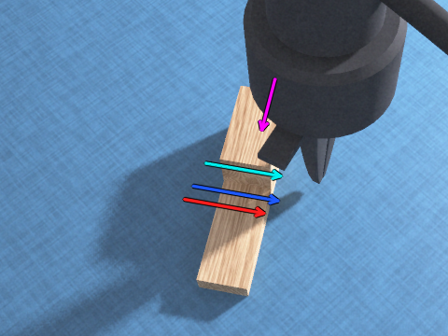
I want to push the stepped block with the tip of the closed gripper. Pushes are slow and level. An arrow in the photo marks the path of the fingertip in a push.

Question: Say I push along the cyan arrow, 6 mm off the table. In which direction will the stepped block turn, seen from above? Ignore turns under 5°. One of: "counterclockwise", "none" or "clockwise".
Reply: clockwise
